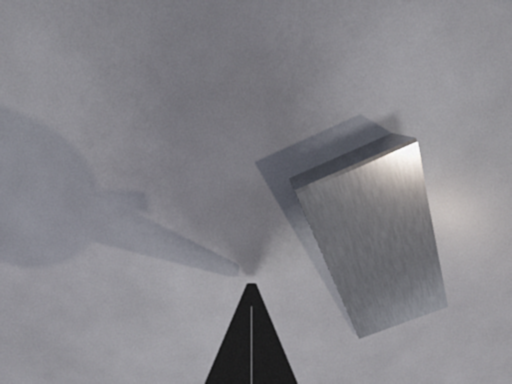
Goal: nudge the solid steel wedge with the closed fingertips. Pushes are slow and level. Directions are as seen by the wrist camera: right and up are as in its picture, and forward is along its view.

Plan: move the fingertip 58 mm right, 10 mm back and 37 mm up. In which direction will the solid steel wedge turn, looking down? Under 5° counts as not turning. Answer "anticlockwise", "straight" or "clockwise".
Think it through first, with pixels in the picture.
The push goes from [251, 288] to [371, 219].
In the picture, it goes mostly right.
The center of mass is at [370, 230]. Projected to the push's height, it's at [373, 233].
The push's line passes above the center of mass.
Pushing right, above the center of mass, turns it clockwise.
Answer: clockwise
